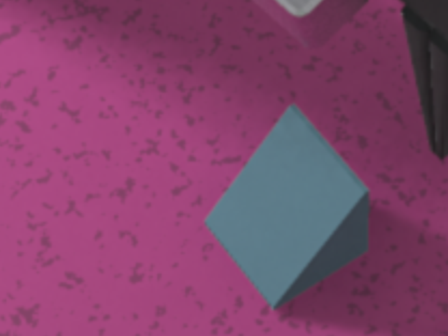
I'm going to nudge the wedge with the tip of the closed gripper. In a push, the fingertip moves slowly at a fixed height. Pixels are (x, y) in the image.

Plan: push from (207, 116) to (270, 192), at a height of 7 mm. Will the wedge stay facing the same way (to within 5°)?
Yes.
